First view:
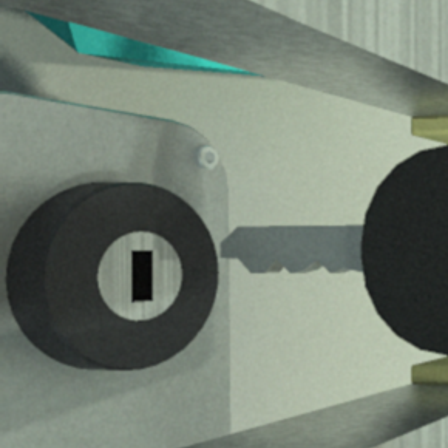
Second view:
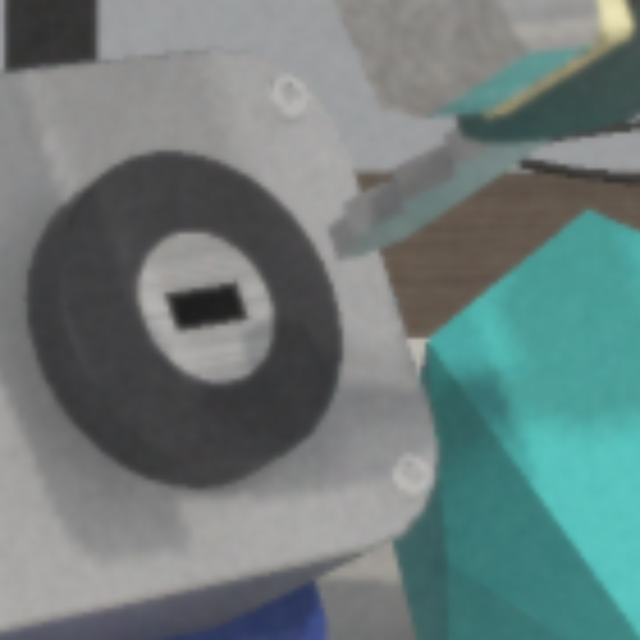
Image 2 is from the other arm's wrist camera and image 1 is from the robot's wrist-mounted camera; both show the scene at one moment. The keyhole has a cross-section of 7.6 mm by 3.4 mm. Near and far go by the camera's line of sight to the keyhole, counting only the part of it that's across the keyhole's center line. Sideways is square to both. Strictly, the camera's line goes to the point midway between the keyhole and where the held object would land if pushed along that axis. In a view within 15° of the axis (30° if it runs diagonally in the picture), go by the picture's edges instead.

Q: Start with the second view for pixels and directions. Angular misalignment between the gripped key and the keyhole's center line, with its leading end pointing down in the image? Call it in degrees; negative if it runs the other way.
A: 1.3
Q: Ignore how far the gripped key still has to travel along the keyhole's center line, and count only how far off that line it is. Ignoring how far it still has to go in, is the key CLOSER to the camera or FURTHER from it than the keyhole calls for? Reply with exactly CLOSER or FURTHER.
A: FURTHER
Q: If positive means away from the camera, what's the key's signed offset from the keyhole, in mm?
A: +3.3 mm
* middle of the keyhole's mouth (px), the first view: (141, 276)
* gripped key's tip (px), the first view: (228, 250)
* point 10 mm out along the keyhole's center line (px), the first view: (200, 276)
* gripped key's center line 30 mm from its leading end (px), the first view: (414, 250)
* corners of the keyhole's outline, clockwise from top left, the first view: (130, 250), (152, 250), (152, 300), (131, 302)
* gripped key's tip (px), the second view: (342, 242)
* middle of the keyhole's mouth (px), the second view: (206, 306)
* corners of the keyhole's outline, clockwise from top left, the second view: (163, 293), (236, 281), (249, 320), (176, 332)
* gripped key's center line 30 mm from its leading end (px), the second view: (583, 76)
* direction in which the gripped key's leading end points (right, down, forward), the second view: [-0.46, 0.25, 0.85]
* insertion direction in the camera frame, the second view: [-0.47, 0.23, 0.85]
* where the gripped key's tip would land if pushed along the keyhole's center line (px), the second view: (243, 306)
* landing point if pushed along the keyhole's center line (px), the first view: (144, 250)
